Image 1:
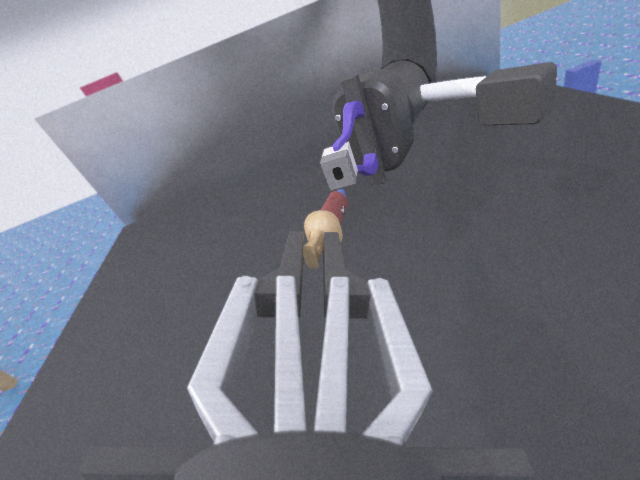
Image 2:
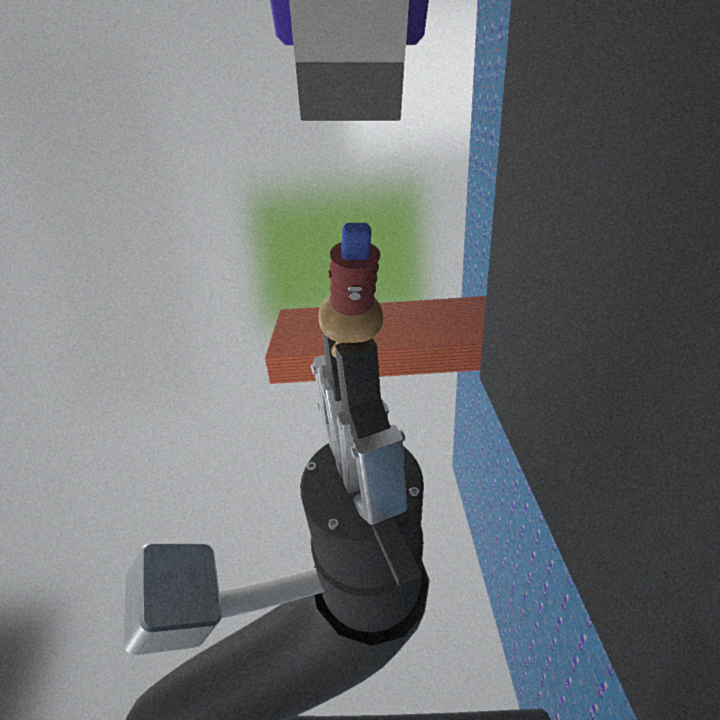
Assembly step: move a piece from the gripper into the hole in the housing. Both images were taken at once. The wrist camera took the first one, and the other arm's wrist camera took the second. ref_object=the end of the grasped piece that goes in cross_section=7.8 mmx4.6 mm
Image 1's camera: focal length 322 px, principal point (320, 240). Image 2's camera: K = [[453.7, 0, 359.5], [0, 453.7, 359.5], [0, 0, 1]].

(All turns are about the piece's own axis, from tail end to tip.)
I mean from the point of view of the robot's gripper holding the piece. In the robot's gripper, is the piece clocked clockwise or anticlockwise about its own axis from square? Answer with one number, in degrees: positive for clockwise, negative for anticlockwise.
-17.0

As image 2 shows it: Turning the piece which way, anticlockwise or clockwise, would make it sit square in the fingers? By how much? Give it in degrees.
anticlockwise, 17.0°

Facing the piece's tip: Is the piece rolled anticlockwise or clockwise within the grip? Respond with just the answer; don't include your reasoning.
clockwise

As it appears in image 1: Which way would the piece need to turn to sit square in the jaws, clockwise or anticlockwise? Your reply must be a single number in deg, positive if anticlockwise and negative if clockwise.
-17.0
